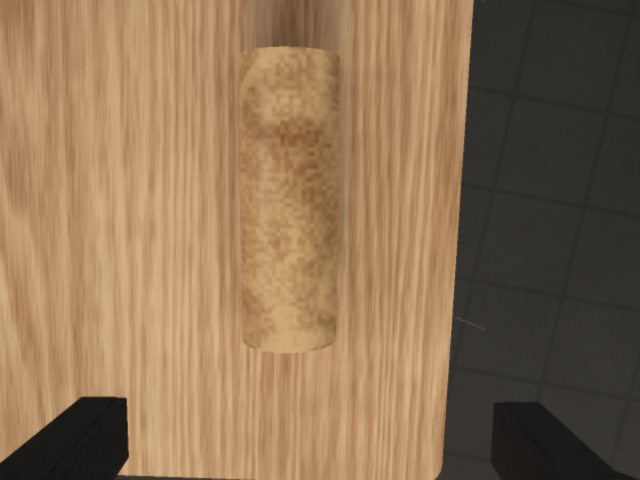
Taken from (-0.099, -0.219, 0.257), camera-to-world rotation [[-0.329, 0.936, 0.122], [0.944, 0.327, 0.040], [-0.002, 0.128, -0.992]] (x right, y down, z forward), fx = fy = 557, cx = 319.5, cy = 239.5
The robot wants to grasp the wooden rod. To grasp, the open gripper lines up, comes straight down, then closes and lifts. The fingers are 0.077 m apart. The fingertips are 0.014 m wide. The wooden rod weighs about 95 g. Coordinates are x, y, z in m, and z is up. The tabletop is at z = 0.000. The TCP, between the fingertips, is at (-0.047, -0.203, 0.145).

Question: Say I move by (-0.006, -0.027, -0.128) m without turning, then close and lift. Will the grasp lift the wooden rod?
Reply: Yes.
